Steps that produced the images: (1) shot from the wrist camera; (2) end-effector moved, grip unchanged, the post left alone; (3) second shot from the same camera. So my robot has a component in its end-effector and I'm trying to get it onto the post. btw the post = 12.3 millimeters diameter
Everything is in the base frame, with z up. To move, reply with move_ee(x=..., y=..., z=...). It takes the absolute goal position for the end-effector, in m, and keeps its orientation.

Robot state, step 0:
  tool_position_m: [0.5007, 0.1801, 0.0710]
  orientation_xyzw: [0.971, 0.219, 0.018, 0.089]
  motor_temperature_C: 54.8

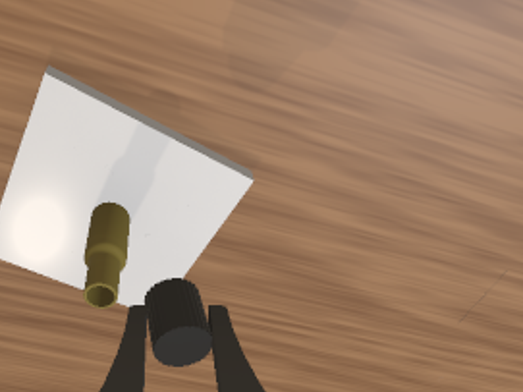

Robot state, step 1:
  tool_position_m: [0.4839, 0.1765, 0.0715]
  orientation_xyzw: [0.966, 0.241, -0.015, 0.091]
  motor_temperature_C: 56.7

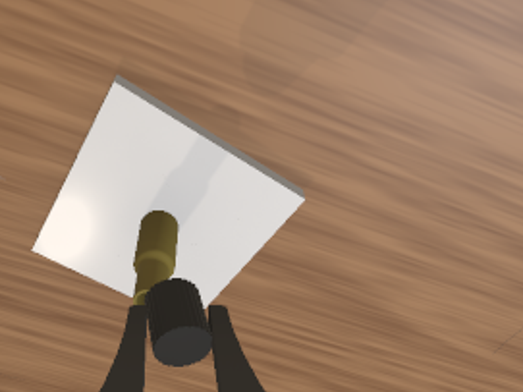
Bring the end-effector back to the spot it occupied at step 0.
move_ee(x=0.5007, y=0.1801, z=0.0710)
